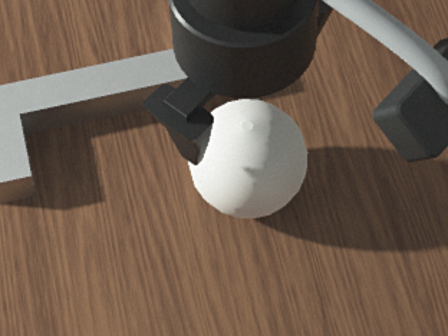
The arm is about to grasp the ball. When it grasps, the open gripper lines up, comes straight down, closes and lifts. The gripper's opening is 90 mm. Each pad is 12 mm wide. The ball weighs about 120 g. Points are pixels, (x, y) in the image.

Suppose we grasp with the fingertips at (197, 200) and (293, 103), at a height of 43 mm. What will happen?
It's held firmly, and lifts cleanly.
